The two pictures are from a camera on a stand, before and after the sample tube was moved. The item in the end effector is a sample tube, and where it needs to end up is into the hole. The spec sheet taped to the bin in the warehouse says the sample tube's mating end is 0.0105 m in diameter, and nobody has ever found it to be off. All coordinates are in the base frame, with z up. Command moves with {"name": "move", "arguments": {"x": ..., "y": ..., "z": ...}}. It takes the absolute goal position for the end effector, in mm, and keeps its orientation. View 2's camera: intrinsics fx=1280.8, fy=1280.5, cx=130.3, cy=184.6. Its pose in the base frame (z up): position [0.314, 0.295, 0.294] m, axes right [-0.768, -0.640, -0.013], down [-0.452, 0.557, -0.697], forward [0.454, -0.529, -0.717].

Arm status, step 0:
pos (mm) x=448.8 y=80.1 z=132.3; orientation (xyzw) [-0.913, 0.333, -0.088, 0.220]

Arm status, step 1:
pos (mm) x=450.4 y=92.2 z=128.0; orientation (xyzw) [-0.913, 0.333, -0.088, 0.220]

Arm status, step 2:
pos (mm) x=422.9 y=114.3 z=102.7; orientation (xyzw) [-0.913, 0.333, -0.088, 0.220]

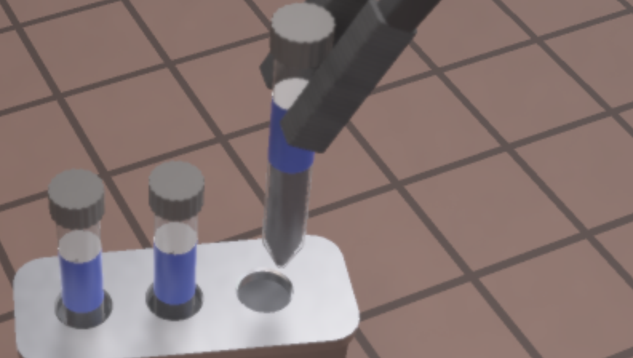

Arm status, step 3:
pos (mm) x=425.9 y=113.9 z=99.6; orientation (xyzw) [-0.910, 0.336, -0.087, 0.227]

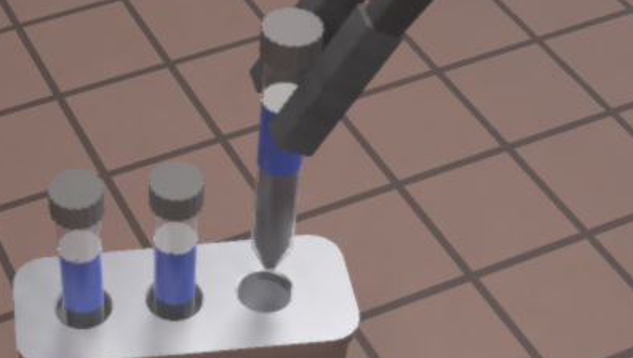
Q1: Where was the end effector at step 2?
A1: x=422.9 y=114.3 z=102.7
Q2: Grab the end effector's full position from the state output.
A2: x=425.9 y=113.9 z=99.6
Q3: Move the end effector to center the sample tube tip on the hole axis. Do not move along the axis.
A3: {"name": "move", "arguments": {"x": 426.3, "y": 114.5, "z": 99.6}}
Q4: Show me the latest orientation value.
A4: [-0.910, 0.336, -0.087, 0.227]
